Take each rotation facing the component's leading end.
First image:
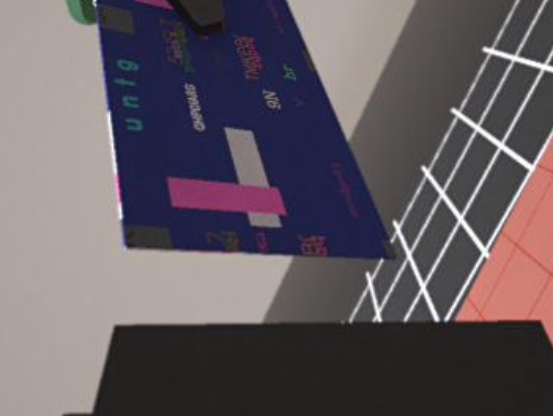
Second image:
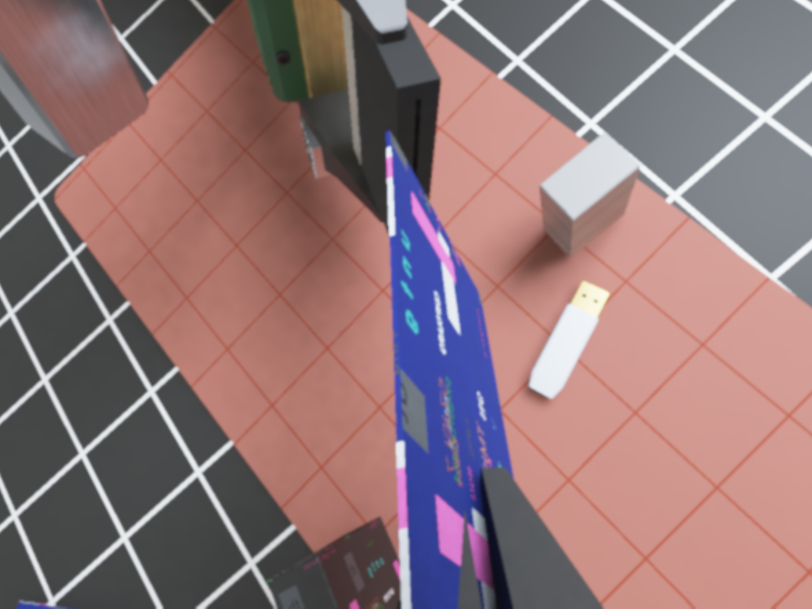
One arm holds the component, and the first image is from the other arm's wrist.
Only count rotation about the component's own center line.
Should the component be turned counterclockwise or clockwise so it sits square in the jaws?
Counterclockwise
